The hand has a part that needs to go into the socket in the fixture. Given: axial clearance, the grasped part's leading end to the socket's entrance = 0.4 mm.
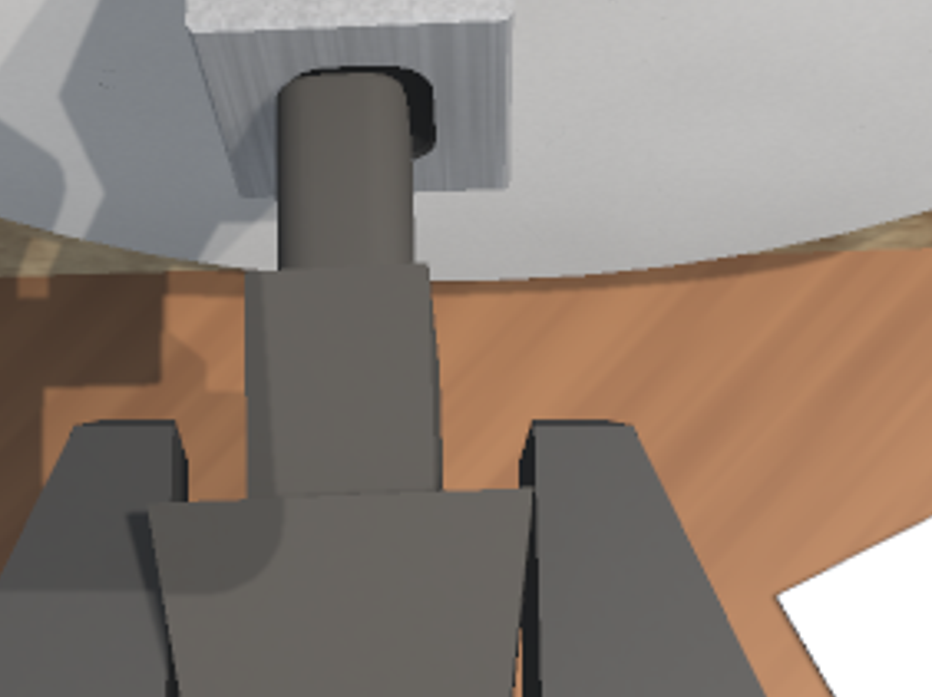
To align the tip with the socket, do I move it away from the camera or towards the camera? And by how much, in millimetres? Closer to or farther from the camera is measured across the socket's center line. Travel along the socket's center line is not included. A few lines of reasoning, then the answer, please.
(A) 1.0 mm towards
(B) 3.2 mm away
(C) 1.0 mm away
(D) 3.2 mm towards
Tip at [345, 116], socket at [362, 118]
Gap along the axis ≈ 0.4 mm
Pushed straight in, it lands at [345, 111]
Its miss has a component of 6.8 px towards the camera
Scale that way ≈ 7.1 px/mm
Offset = 6.8 / 7.1 = 1.0 mm
Final answer: C
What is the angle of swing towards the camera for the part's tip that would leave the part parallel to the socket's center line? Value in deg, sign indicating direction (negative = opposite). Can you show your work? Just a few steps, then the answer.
Tip at [345, 116]
30 mm back along its center line: [354, 547]
If it were straight, that would be at [344, 543]
The difference has a component of 3.4 px away from the camera
At about 3.88 px/mm, that's 3.4 / 3.88 = 0.9 mm
Its tail end leans asin(0.9 / 30) = 2° that way, so its tip points towards the camera
Final answer: -2
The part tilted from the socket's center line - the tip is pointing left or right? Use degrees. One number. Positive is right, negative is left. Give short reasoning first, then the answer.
Tip at [345, 116]
30 mm back along its center line: [354, 547]
If it were straight, that would be at [344, 543]
The difference has a component of 10.0 px right
At about 15.58 px/mm, that's 10.0 / 15.58 = 0.6 mm
Its tail end leans asin(0.6 / 30) = 1° that way, so its tip points left
Final answer: -1
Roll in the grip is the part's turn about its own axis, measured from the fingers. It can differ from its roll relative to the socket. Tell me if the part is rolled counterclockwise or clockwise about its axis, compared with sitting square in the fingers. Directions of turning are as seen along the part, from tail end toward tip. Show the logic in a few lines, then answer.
Across its tip, its midline runs from [285, 119] to [405, 112]
Square in the fingers, that would run from [284, 117] to [405, 115]
So it's rolled about 5° counterclockwise
Final answer: counterclockwise
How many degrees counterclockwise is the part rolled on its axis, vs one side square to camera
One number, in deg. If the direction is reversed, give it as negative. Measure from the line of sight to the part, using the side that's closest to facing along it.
4
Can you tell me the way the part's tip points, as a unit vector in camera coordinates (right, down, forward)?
[-0.02, -0.98, 0.21]
